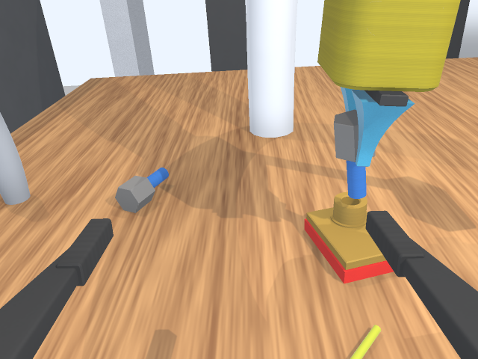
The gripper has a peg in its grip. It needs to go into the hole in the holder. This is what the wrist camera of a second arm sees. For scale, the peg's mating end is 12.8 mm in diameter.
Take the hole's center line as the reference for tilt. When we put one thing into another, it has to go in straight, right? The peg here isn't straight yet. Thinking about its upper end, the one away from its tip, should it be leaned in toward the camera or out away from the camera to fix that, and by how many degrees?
Out away from the camera, 3.3 degrees.

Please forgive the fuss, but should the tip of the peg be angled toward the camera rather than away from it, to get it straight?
Yes

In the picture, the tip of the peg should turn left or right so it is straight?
left

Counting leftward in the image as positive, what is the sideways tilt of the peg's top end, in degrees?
6.4°

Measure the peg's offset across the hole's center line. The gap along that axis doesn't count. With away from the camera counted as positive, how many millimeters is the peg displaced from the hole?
-13.9 mm

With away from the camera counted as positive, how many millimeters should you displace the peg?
13.9 mm

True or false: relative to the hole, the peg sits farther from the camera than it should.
False

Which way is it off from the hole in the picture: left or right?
Right

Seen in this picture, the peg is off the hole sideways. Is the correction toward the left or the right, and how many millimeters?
Toward the left, 4.3 mm

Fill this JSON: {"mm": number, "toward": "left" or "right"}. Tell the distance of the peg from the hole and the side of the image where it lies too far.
{"mm": 4.3, "toward": "right"}
